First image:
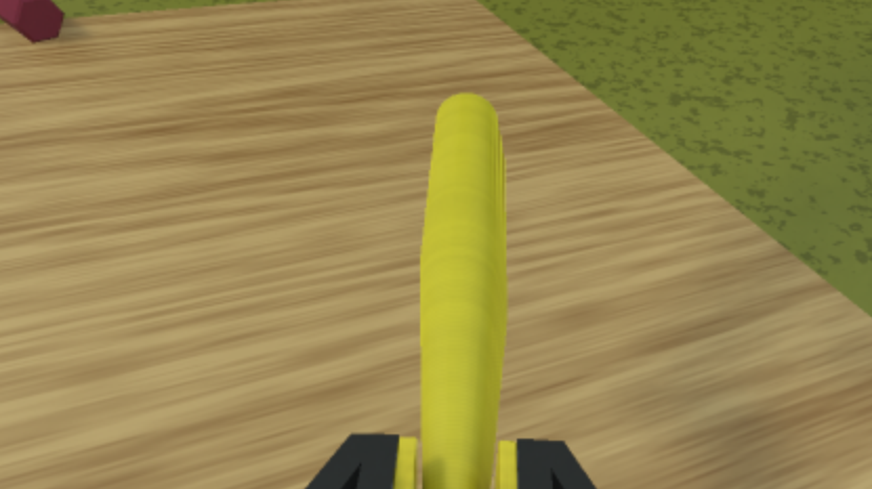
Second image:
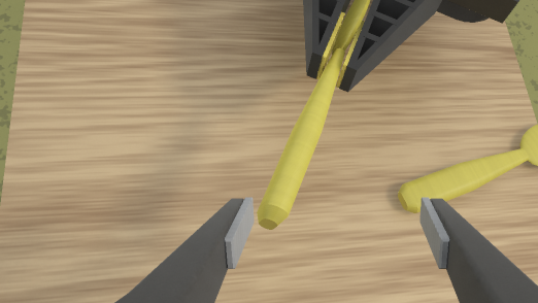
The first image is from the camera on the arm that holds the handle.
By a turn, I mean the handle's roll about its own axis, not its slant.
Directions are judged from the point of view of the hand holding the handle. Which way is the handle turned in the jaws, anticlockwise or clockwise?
Anticlockwise

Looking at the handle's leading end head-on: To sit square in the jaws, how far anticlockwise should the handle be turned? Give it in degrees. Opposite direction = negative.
+13

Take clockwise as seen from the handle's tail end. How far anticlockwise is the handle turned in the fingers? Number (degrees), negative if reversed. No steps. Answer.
+13
